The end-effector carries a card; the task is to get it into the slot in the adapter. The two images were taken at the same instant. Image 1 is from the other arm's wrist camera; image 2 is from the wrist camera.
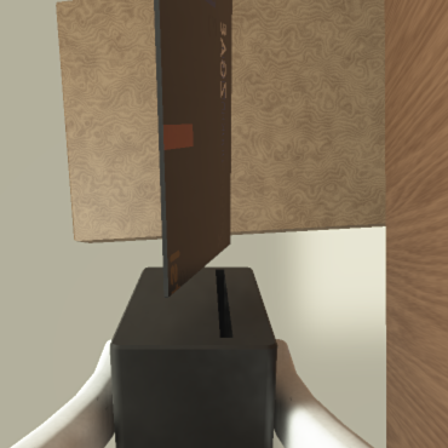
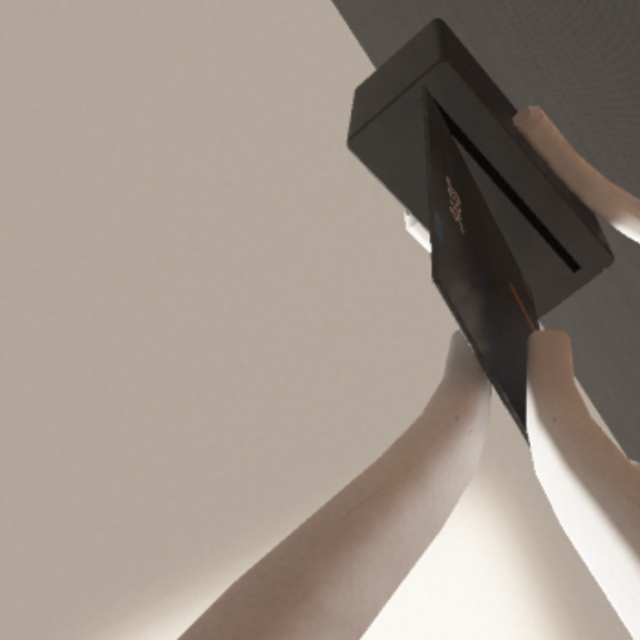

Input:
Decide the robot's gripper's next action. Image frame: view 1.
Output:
Twist the card 14° counterclockwise, as seen from its back end. Move the card 4.4 mm right and 4.6 mm toward the camera. Then slide it straight in.
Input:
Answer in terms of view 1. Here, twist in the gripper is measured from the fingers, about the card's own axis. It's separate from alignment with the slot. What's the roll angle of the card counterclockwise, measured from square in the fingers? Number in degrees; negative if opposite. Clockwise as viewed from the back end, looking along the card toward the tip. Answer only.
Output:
25
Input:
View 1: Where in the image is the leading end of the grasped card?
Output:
(203, 266)
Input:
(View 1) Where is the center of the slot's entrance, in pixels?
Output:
(222, 296)
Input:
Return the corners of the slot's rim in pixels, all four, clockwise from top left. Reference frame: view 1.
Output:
(215, 269), (224, 269), (233, 337), (220, 337)
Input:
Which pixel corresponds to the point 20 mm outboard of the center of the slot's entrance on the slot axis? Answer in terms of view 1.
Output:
(223, 204)
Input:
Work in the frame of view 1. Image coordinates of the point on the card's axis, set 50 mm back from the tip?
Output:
(200, 13)
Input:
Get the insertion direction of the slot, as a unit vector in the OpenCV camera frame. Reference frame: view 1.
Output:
[0.00, 0.93, 0.37]
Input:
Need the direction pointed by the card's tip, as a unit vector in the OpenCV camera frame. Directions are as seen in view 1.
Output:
[0.01, 0.93, 0.37]
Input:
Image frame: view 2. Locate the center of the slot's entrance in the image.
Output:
(506, 188)
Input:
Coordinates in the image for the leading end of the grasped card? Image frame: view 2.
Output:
(480, 195)
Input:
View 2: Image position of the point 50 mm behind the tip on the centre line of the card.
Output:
(500, 306)
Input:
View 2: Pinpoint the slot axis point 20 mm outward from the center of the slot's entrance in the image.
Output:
(515, 224)
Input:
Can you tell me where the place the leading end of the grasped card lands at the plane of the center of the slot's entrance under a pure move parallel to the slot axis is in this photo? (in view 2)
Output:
(478, 185)
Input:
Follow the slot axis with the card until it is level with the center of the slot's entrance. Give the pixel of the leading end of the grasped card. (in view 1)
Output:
(203, 291)
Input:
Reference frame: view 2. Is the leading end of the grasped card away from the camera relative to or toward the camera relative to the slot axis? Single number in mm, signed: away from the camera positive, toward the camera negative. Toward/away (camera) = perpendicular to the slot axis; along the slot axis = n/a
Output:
-2.1
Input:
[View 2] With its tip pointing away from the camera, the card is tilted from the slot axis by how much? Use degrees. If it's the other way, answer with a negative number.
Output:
0
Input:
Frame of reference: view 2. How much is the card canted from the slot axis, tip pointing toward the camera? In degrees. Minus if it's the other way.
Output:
0
